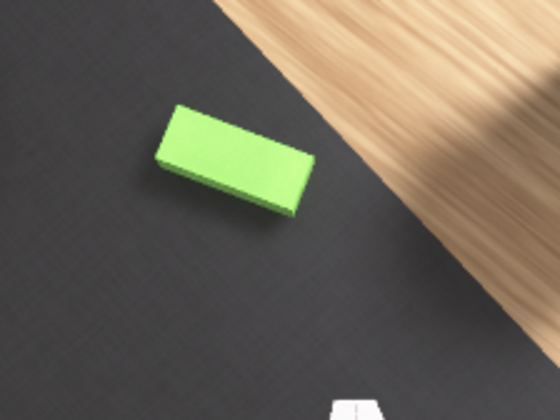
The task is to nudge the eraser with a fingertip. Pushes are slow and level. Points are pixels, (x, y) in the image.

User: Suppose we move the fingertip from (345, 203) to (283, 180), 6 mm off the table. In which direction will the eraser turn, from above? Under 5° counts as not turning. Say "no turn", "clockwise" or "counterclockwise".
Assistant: no turn
